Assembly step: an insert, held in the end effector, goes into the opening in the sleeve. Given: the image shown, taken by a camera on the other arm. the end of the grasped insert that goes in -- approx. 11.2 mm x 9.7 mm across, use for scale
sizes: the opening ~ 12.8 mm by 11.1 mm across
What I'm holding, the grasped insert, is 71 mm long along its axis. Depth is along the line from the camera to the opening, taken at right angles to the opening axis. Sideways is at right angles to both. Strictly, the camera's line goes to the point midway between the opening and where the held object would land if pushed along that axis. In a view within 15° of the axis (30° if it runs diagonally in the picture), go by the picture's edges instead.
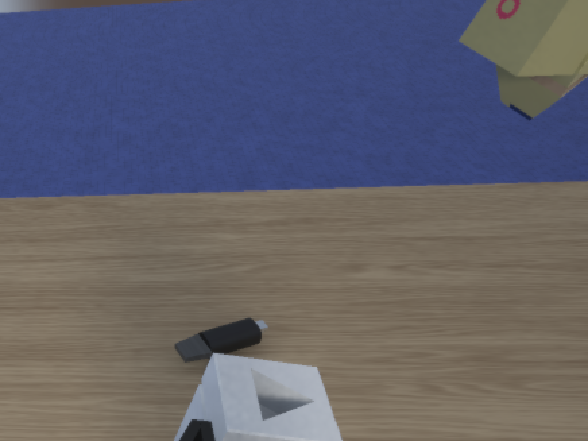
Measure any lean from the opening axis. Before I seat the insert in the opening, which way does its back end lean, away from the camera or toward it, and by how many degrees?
Toward the camera, by 4 degrees.
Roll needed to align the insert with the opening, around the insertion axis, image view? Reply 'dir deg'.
cw 16
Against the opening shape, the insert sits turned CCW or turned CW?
CCW
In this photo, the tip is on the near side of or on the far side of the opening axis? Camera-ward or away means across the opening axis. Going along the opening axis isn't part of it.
far side
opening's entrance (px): (275, 395)
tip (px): (524, 110)
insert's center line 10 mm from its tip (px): (576, 34)
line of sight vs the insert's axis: 71°
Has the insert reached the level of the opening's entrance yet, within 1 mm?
no
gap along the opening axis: 53.8 mm
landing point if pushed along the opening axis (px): (343, 372)
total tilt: 4°
